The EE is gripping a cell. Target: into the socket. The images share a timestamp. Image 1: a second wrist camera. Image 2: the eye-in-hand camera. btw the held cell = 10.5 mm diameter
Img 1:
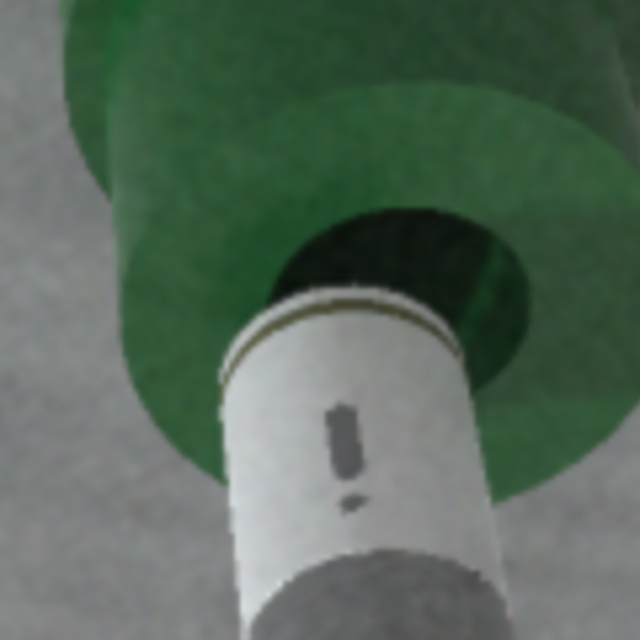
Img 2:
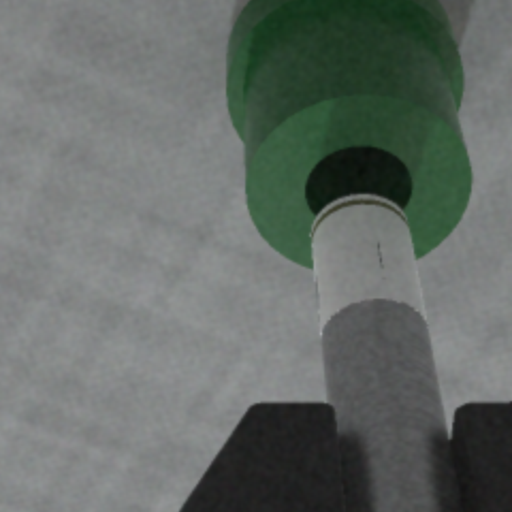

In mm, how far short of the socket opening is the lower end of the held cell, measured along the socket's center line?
3.5 mm

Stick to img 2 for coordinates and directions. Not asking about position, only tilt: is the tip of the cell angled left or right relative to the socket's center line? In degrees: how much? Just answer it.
0°

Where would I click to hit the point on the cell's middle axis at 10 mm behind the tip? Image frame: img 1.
(363, 533)

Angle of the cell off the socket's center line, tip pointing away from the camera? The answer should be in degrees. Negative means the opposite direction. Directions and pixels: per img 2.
0

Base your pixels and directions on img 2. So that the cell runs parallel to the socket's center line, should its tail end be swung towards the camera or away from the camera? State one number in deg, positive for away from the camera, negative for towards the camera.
0

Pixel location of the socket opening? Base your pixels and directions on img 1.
(398, 313)

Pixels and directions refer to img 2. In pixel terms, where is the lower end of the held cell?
(359, 230)

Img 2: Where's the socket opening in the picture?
(358, 189)

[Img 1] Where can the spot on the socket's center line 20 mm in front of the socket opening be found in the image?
(453, 629)

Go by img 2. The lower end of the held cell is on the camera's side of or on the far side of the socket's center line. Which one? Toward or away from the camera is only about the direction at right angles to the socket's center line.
far side

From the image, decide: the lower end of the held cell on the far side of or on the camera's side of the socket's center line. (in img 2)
far side

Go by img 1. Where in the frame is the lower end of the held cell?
(341, 377)

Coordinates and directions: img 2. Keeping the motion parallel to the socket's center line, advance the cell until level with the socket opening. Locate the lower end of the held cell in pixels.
(356, 210)

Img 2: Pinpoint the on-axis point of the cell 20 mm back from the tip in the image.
(378, 363)

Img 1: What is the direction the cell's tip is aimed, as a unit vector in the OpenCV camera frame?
[0.00, -0.59, 0.80]

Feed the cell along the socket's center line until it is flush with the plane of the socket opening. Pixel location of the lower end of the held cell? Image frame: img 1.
(333, 327)

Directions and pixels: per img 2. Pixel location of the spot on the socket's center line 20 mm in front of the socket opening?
(376, 315)

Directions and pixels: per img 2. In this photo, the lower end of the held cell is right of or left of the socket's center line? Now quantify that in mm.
0.5 mm left
